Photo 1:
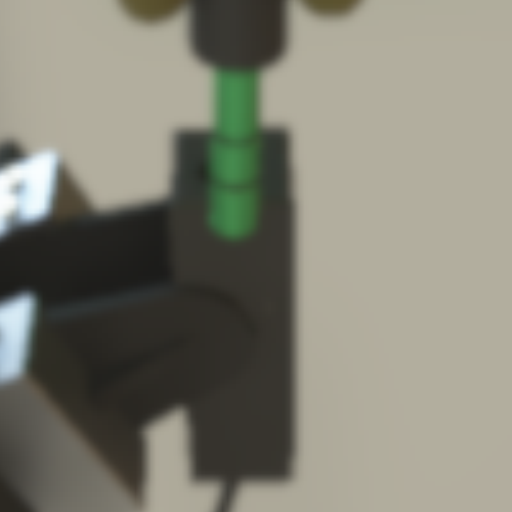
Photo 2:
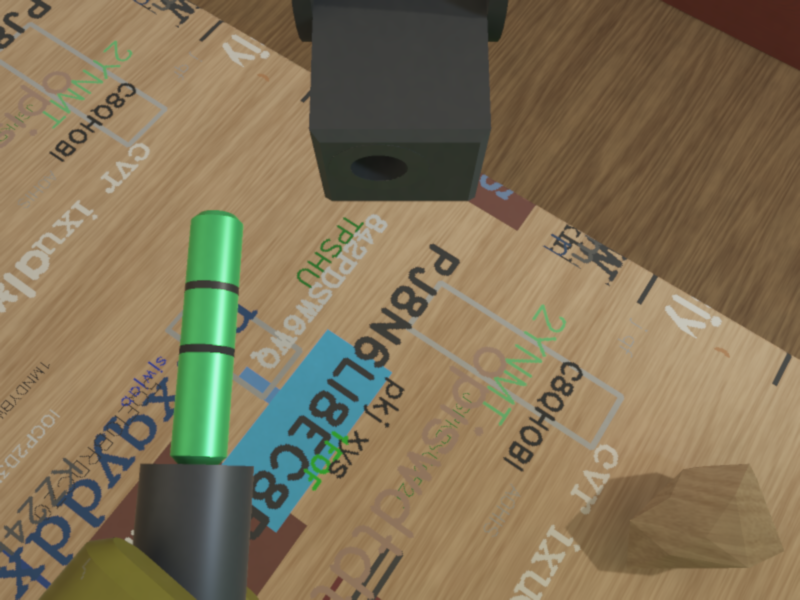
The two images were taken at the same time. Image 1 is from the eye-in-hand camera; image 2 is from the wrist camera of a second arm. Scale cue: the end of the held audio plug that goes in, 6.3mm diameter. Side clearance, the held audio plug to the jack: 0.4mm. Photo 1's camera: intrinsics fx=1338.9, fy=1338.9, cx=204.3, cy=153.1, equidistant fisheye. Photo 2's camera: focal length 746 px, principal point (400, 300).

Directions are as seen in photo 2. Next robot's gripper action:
Tilt the held audio plug's tail end 3° toward the viewer, pivoting on its leading end. Move the held audio plug 19 mm to the right and 5 mm toward the viewer. Then guide it straight in.
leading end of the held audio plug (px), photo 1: (233, 226)
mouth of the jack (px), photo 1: (220, 171)
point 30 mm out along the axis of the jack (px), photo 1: (212, 2)
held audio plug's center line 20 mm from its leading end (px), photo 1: (236, 110)
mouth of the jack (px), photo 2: (379, 168)
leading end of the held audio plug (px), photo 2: (217, 215)
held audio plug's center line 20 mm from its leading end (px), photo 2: (205, 377)
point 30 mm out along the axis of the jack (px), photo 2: (377, 413)
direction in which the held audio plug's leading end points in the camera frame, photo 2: [0.02, -0.97, 0.23]
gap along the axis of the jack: 5 mm
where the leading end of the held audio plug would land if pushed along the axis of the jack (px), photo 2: (220, 175)
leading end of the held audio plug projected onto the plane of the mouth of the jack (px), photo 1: (235, 256)
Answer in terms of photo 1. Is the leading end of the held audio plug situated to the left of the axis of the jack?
no
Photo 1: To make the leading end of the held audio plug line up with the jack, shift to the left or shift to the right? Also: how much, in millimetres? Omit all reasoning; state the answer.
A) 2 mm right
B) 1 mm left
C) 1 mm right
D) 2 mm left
D
